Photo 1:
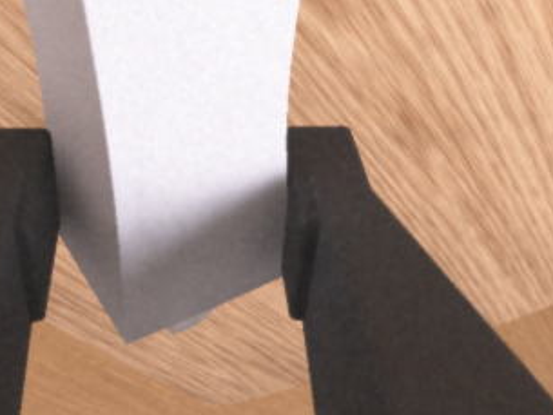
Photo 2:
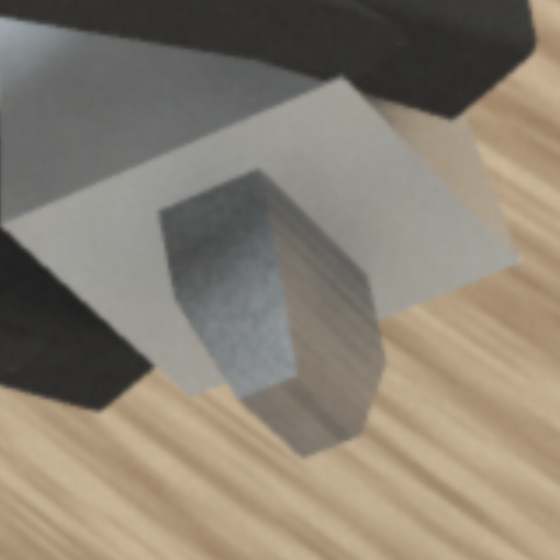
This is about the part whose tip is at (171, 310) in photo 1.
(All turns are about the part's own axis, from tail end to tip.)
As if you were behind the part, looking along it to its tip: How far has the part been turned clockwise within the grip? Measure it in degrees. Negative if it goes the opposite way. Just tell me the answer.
-27

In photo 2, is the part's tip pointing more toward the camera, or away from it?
Toward

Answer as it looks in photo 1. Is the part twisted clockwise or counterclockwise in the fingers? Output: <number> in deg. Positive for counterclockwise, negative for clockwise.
27

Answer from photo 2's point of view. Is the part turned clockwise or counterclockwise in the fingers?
Clockwise

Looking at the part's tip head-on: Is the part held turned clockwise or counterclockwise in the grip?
Clockwise

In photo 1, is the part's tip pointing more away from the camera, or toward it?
Away
